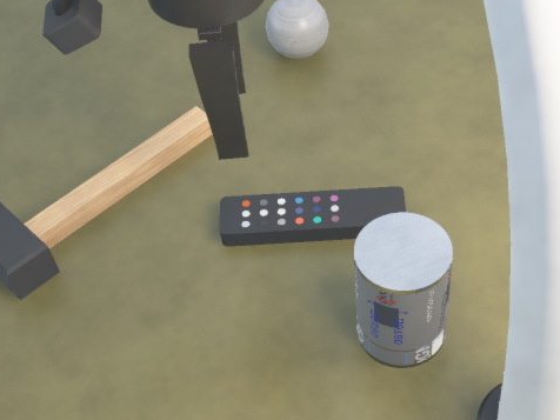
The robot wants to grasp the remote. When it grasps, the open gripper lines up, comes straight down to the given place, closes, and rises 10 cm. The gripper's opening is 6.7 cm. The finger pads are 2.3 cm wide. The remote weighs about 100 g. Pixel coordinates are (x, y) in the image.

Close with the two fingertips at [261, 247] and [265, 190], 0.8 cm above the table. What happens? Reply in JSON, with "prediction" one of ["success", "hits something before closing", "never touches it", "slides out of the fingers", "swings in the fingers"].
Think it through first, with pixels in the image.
Way in: clear.
The fingers overlap it by 1.0 cm from their tips.
Width at the pads: 4.4 cm
Once gripped, the pads press on it head-on.
Weight: about 100 g
Center of mass: [313, 216], 4.5 cm horizontally from the middle of where it's gripped
The pads can hold that.
Answer: {"prediction": "success"}
